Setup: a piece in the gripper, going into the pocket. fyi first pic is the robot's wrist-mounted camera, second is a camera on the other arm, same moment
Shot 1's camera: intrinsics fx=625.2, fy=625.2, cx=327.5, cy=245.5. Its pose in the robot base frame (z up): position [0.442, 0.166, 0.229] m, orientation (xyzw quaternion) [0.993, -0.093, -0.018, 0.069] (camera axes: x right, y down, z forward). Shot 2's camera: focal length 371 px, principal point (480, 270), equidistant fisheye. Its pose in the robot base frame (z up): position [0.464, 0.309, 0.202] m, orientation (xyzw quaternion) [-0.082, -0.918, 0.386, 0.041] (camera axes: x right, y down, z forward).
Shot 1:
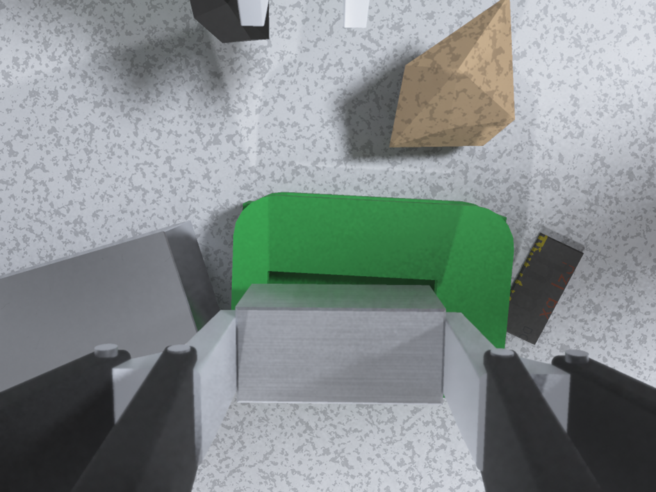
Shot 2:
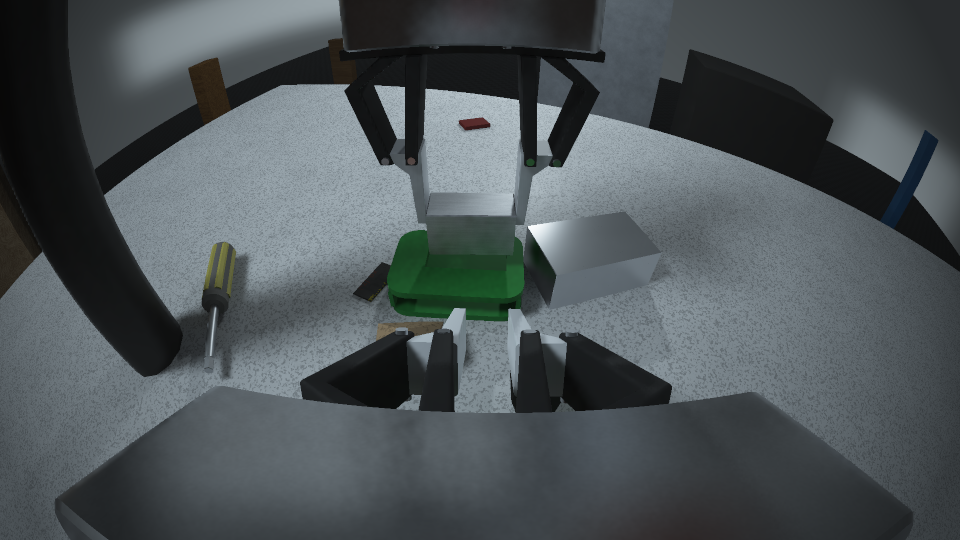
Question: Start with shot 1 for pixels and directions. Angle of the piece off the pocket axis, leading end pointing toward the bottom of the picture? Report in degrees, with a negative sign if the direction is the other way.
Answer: 0
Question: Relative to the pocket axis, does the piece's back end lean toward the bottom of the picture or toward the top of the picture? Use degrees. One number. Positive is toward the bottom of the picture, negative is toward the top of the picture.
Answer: 0
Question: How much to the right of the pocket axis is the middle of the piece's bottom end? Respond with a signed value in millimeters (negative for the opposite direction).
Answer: -3.4
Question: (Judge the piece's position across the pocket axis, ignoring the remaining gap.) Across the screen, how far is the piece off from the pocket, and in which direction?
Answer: 3.4 mm to the left
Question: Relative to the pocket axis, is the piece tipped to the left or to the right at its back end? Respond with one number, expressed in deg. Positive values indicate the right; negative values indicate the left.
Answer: 0
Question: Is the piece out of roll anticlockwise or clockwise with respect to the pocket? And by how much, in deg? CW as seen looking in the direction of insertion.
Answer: 3° anticlockwise
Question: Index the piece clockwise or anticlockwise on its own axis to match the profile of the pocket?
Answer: Clockwise
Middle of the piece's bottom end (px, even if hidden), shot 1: (340, 325)
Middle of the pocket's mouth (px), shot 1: (350, 315)
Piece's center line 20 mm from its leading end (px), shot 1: (339, 343)
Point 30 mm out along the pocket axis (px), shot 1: (351, 341)
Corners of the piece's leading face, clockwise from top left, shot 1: (254, 285), (426, 287), (424, 364), (255, 362)
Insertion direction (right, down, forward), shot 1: [0.02, -0.14, 0.99]
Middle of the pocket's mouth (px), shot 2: (466, 255)
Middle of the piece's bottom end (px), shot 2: (471, 242)
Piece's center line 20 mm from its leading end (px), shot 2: (471, 219)
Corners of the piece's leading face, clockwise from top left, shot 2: (434, 230), (509, 231), (511, 255), (430, 254)
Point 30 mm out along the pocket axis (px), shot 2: (466, 221)
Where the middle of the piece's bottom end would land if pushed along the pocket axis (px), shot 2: (471, 255)
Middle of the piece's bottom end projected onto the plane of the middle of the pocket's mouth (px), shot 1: (340, 315)
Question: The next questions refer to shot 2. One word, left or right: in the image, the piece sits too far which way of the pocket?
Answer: right
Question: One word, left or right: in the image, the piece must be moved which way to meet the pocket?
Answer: left
